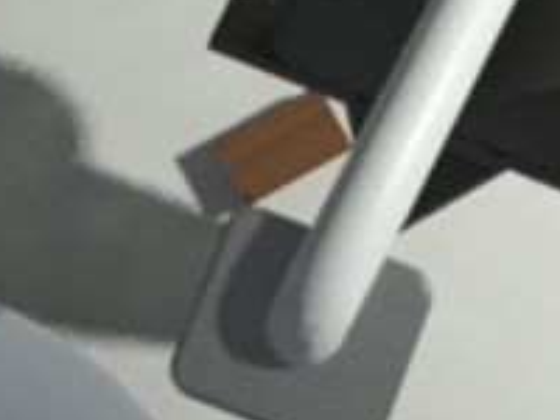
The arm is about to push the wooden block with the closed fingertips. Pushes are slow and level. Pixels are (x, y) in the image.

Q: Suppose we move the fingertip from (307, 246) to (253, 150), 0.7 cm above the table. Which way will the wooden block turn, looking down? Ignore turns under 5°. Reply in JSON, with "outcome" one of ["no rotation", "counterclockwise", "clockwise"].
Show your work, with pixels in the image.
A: In the image, it goes mostly up.
The center of mass is at (283, 146).
The push's line passes left of the center of mass.
Pushing up, left of the center of mass, turns it clockwise.
Answer: {"outcome": "clockwise"}
